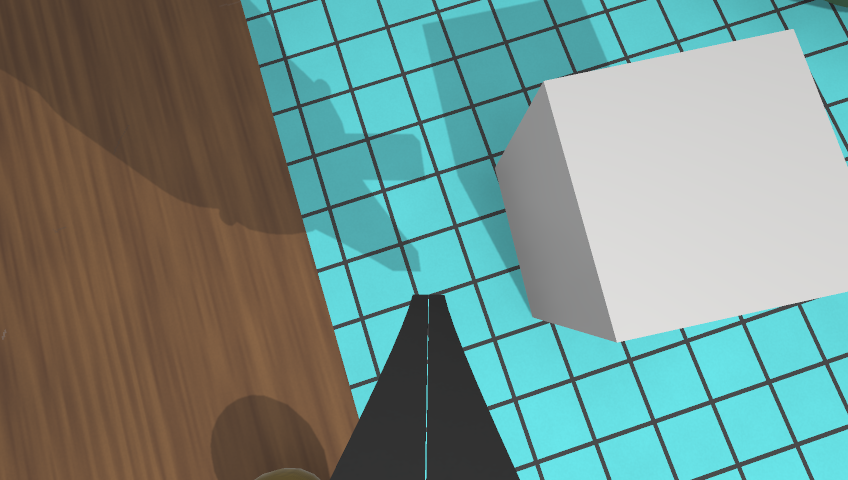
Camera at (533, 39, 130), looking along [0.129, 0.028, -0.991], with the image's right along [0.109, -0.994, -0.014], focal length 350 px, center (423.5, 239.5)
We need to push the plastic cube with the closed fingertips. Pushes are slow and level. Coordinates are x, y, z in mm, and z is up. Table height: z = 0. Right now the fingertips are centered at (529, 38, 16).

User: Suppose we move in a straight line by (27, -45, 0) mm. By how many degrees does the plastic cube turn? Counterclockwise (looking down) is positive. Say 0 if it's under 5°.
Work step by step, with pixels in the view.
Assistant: The push goes from (428, 301) to (574, 232).
In the view, it goes mostly right.
The center of mass is at (632, 207). Projected to the push's height, it's at (609, 215).
The push's line passes through the center of mass.
Pushing right, through the center of mass, slides it with almost no turn.
Answer: 0

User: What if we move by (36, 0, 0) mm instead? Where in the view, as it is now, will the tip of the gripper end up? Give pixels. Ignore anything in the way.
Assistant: (440, 191)

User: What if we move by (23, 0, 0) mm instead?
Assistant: (436, 229)

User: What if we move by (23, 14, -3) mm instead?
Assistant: (393, 227)

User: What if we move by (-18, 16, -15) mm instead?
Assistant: (378, 343)
